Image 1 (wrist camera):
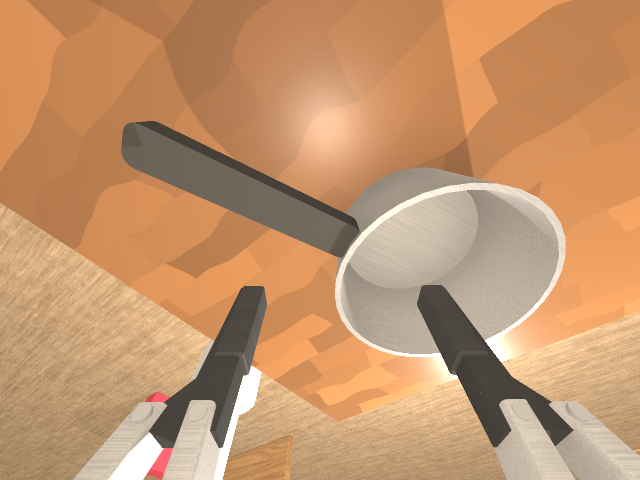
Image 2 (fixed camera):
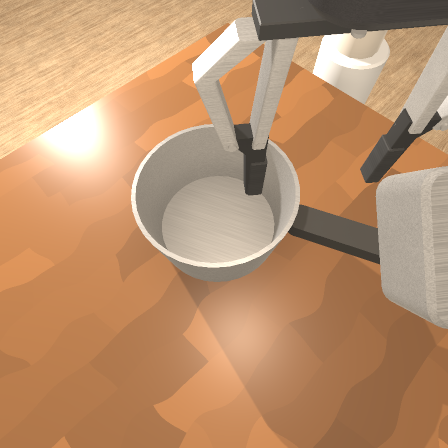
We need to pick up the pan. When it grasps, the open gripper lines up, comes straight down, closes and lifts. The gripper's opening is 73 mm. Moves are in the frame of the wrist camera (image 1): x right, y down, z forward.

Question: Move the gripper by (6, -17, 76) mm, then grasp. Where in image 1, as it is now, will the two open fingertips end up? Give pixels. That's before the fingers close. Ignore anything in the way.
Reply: (294, 252) and (385, 252)

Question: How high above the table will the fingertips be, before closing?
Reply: 23 mm

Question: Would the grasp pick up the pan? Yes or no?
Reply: Yes
